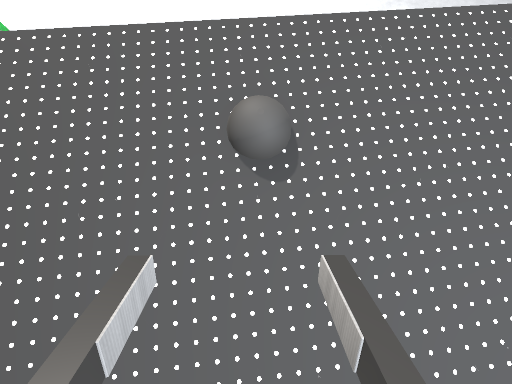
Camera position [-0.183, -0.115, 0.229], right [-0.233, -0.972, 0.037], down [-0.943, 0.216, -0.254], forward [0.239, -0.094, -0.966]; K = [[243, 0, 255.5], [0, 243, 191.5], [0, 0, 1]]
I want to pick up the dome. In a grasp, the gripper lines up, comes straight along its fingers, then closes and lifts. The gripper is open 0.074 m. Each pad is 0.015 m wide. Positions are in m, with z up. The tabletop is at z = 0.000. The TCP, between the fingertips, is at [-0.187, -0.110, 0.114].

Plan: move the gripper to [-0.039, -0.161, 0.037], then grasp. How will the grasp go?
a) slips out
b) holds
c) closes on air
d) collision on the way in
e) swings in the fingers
c

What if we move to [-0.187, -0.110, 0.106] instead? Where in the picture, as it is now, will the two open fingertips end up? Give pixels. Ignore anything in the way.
[161, 267] and [314, 267]

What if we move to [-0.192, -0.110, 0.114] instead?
[156, 278] and [322, 277]
